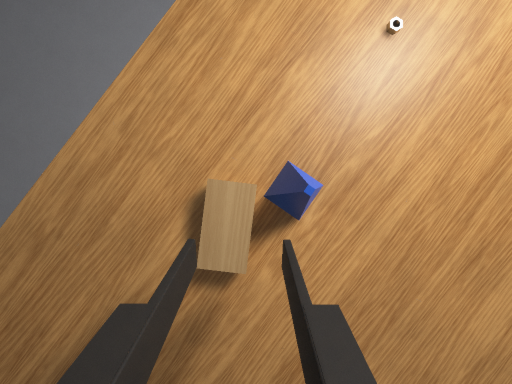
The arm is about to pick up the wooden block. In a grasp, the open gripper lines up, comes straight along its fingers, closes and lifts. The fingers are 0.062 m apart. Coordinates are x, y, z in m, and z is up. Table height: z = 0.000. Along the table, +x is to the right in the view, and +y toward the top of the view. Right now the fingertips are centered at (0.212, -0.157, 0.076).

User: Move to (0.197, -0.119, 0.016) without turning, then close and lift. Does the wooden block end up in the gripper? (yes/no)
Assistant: yes

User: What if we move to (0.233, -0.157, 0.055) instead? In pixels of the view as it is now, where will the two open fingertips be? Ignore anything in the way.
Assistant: (229, 245) and (304, 245)

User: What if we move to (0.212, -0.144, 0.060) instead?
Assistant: (201, 231) and (279, 231)

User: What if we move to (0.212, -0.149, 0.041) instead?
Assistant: (207, 232) and (276, 233)

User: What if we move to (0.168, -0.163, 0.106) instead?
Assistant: (107, 276) and (214, 277)

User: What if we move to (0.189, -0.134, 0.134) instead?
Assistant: (112, 237) and (248, 238)

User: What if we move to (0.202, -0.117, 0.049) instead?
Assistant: (192, 196) and (265, 197)

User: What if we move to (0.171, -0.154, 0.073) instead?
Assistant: (142, 247) and (226, 248)
